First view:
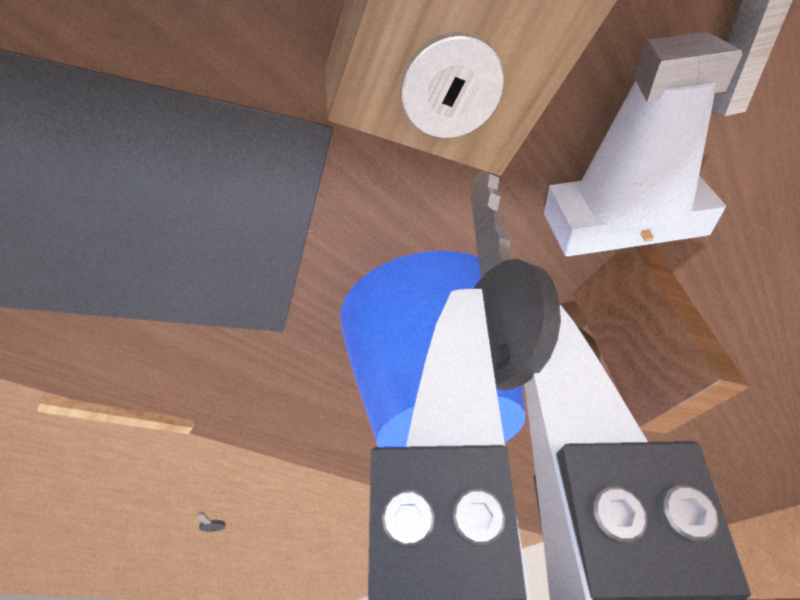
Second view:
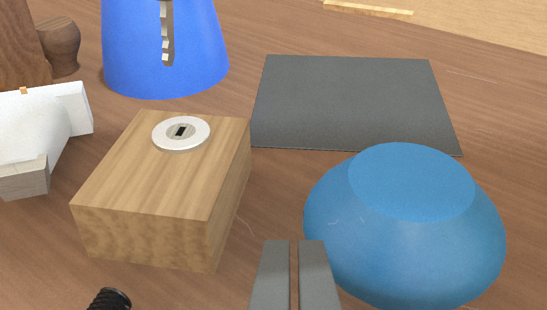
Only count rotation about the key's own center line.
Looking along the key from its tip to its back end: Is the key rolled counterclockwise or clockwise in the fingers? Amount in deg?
counterclockwise, 30 degrees
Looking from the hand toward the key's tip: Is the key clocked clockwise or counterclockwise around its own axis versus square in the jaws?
clockwise
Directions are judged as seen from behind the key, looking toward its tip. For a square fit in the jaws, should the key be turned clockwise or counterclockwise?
counterclockwise
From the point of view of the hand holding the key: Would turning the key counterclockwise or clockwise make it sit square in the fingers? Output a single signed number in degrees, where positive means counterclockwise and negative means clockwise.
30
